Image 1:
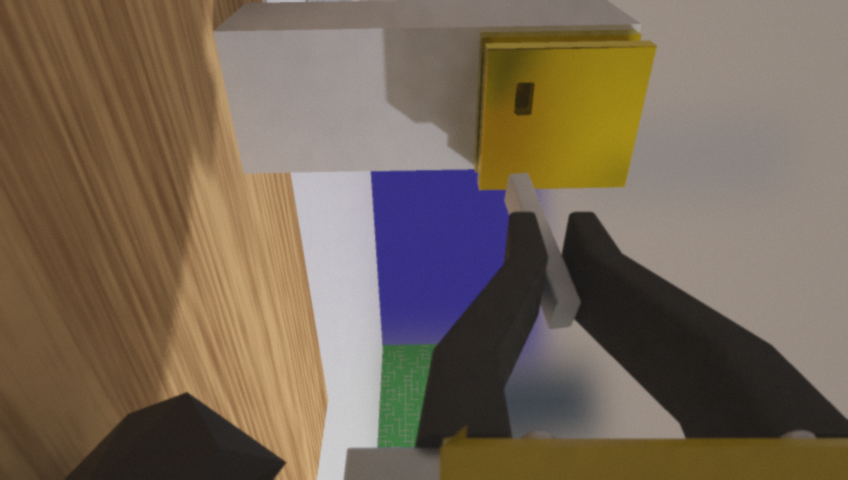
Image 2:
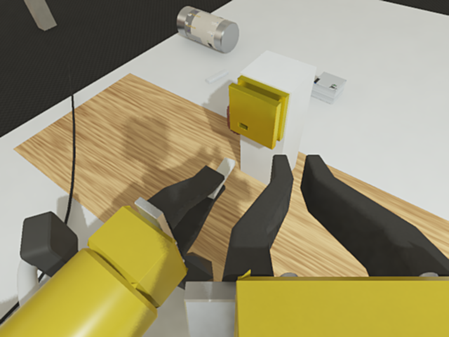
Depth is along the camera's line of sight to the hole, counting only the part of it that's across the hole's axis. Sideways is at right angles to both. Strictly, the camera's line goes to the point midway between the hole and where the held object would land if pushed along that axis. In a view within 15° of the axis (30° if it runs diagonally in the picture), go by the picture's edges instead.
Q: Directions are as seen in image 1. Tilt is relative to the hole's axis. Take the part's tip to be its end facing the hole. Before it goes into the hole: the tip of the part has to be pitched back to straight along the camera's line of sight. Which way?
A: Away from the lens
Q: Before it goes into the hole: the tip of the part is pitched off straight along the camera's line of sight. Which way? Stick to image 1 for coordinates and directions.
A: Toward the lens
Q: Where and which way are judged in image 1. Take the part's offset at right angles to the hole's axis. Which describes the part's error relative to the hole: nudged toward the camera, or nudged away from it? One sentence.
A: It's nudged away from the camera.
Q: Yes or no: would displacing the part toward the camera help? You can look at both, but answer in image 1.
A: Yes
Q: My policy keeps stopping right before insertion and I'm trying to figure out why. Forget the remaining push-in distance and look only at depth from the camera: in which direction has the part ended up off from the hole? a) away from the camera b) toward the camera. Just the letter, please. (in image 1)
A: a
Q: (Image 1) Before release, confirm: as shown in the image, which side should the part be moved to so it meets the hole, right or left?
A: Right
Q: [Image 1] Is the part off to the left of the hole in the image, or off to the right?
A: It's off to the left.
